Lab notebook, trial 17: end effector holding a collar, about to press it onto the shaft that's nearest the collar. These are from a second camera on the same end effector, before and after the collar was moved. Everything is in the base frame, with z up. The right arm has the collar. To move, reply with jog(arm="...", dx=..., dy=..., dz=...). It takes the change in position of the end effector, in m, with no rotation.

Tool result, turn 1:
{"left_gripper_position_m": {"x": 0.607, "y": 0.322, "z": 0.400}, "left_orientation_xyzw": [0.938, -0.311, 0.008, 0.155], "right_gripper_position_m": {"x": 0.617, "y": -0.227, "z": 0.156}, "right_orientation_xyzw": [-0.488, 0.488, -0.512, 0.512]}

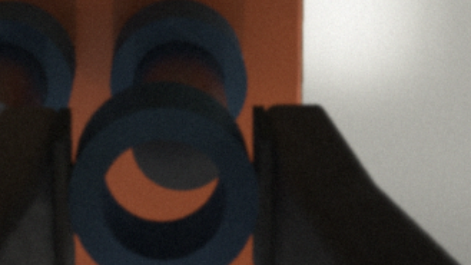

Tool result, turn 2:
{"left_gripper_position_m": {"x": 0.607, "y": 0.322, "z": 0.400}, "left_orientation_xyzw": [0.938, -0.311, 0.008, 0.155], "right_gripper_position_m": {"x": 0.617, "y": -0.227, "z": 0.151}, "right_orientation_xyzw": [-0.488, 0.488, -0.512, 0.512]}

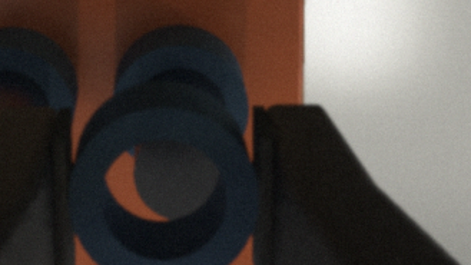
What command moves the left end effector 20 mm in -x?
jog(arm="left", dx=-0.020, dy=0.000, dz=0.000)

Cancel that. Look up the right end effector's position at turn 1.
{"x": 0.617, "y": -0.227, "z": 0.156}

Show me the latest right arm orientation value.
[-0.488, 0.488, -0.512, 0.512]
